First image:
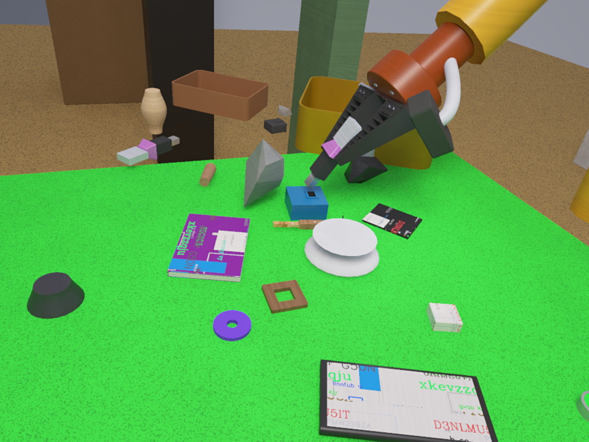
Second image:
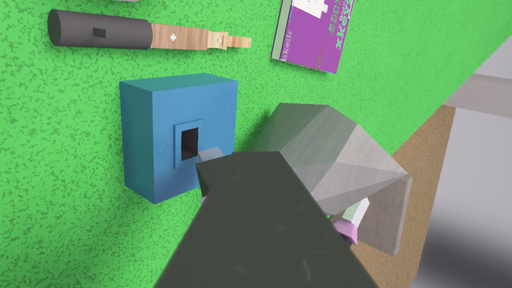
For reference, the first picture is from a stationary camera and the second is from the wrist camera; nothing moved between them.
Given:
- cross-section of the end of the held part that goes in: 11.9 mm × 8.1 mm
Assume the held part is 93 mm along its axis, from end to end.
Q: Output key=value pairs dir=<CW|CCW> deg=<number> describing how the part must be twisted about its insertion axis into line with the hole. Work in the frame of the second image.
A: dir=CW deg=11.2
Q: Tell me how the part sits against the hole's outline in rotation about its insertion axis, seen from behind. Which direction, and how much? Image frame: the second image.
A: Counterclockwise, 11.2 degrees
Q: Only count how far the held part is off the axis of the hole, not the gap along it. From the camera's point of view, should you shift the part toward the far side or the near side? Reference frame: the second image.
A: The near side
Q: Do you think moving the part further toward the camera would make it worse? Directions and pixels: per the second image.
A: No
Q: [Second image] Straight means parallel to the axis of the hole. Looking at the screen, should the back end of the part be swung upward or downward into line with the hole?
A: upward
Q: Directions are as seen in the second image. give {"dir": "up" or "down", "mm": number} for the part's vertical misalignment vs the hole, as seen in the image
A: {"dir": "down", "mm": 3}
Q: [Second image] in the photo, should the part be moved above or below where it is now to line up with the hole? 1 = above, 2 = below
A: 1
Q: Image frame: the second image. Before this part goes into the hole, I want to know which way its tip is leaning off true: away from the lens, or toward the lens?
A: Away from the lens
